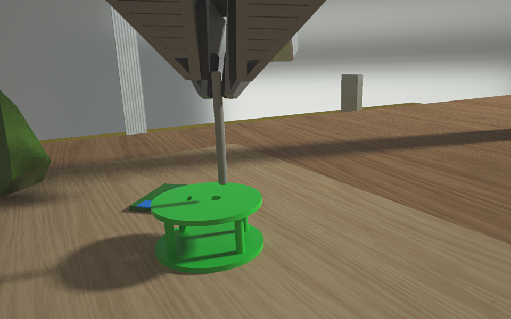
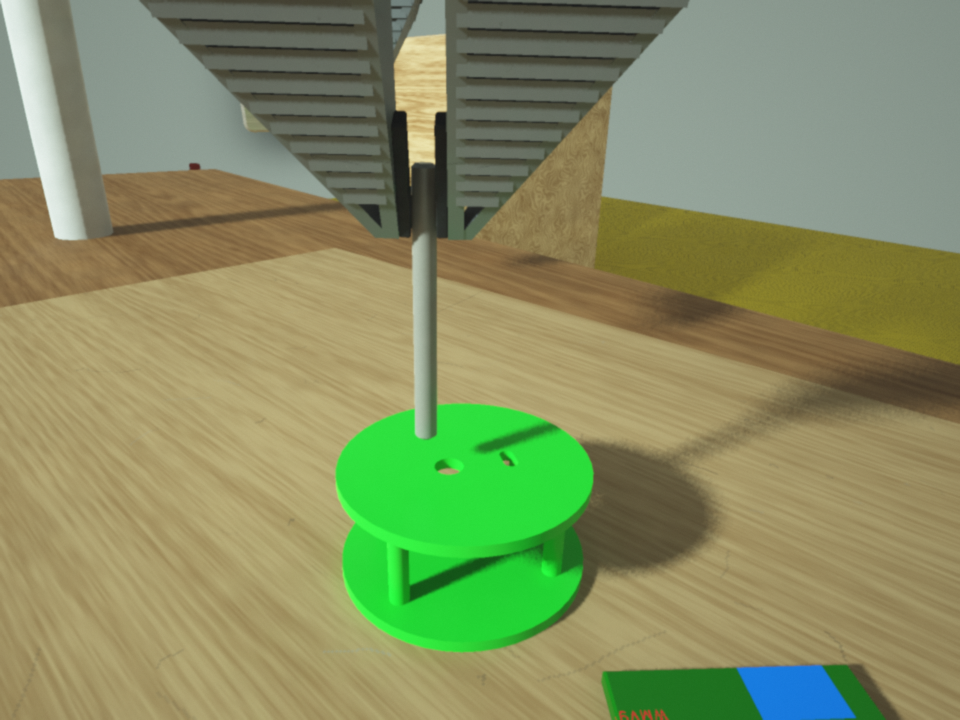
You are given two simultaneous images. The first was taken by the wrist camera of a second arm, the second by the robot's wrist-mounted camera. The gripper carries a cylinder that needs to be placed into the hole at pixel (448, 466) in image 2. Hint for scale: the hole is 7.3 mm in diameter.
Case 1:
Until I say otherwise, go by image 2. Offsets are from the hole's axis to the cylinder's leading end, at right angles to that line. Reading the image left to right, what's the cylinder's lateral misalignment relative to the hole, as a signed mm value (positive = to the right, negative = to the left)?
-5.6 mm
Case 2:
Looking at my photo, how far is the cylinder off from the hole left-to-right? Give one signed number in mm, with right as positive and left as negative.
-5.6 mm
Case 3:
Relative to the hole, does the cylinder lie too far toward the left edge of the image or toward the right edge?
It lies too far toward the left edge.
